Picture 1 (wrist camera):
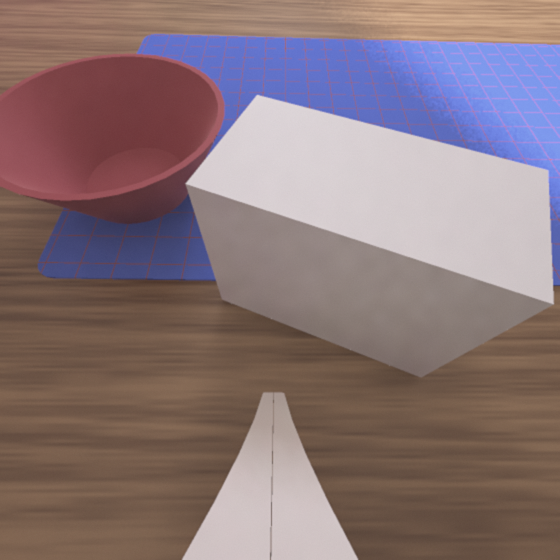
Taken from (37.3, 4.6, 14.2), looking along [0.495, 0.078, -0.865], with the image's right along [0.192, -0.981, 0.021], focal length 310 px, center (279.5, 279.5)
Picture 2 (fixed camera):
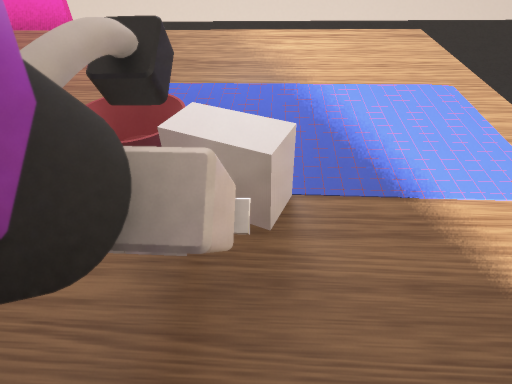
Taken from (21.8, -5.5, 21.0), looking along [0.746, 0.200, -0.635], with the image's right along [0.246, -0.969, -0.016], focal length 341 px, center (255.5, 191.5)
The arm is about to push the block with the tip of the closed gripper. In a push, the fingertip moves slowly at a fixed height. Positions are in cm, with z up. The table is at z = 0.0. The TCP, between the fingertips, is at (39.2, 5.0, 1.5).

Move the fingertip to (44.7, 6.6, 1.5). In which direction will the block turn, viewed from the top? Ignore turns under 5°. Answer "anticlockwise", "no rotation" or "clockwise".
clockwise

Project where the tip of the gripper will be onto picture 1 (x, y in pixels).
(263, 274)

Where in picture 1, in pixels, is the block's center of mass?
(347, 249)

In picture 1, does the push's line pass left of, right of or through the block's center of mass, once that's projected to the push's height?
Left of it
